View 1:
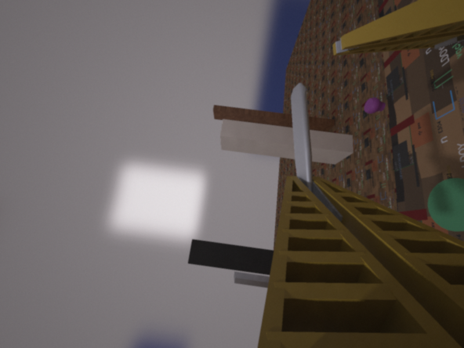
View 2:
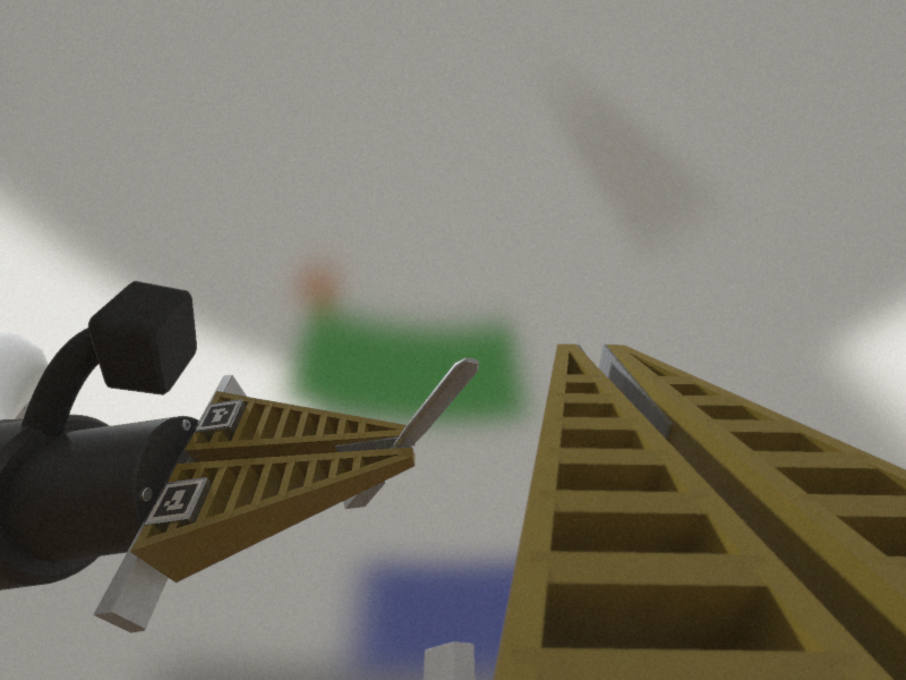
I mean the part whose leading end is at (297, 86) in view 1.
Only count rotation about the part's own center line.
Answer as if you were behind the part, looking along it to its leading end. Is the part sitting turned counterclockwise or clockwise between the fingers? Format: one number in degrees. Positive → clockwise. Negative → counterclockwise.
19
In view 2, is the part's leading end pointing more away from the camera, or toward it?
toward
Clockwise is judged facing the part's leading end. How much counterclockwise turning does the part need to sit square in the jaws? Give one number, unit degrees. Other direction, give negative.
-19
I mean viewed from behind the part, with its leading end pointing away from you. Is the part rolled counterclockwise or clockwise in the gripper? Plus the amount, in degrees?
19° clockwise
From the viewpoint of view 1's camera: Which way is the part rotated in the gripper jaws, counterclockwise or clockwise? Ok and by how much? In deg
19° clockwise
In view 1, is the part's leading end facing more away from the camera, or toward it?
away
